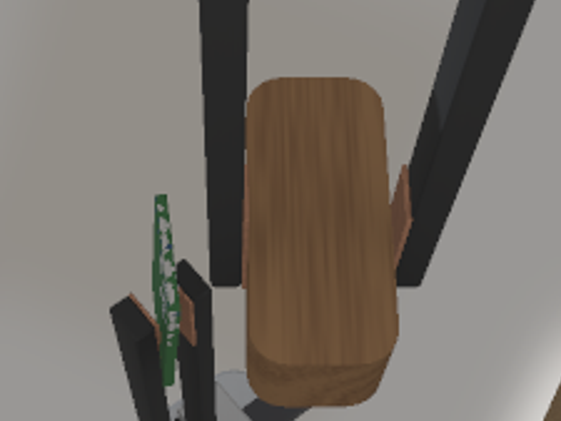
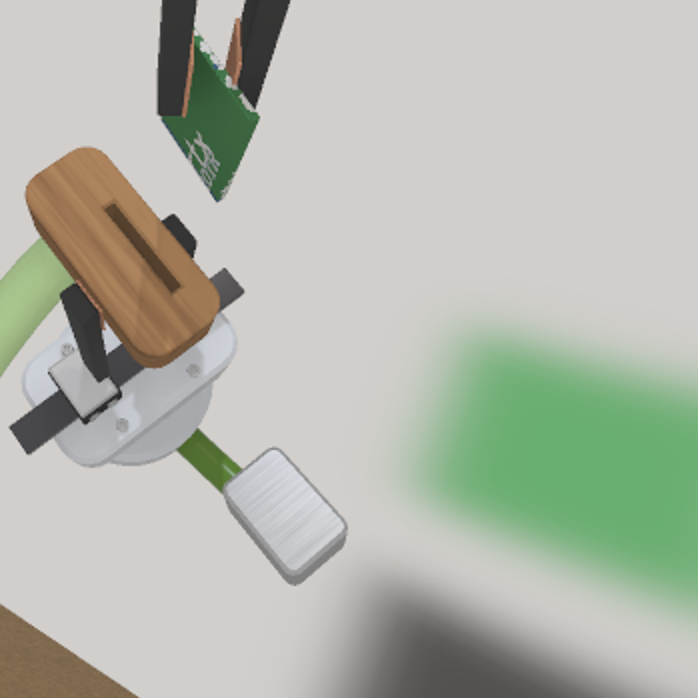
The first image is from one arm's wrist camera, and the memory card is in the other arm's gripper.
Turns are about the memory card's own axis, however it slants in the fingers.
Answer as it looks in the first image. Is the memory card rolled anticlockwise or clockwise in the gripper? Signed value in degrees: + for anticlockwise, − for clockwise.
-31
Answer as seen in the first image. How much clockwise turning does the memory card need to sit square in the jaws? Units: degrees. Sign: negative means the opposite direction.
-31
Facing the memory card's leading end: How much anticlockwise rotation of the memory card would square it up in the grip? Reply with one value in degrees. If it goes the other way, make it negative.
31
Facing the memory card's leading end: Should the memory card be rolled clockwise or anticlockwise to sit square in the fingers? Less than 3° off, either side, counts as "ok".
anticlockwise
